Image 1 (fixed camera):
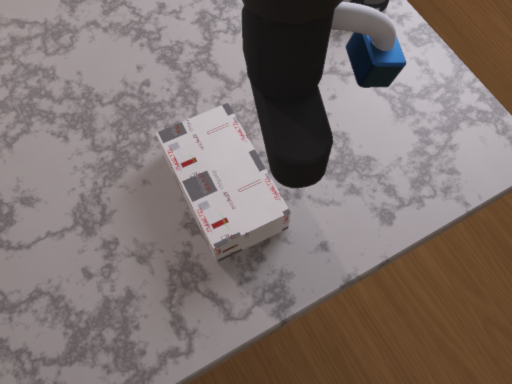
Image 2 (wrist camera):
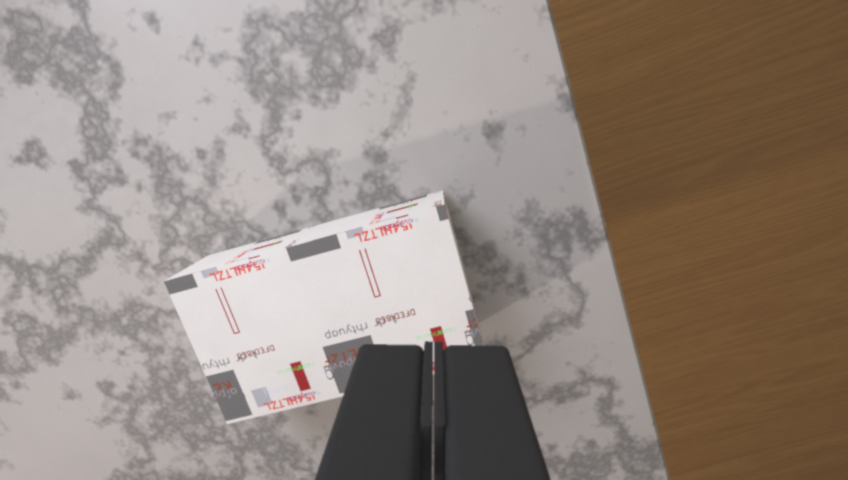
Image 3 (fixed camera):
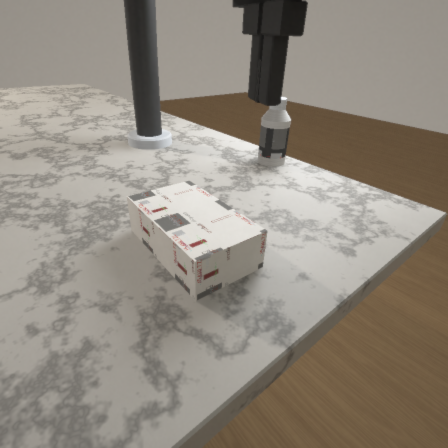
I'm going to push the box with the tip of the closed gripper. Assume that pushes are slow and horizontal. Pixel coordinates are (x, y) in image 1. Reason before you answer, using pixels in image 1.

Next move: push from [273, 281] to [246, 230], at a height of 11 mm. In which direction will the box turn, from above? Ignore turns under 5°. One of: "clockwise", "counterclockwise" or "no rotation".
Center of mass: [222, 180]
The line of the push goes through the center of mass.
That leaves almost no lever to turn it.
Answer: no rotation
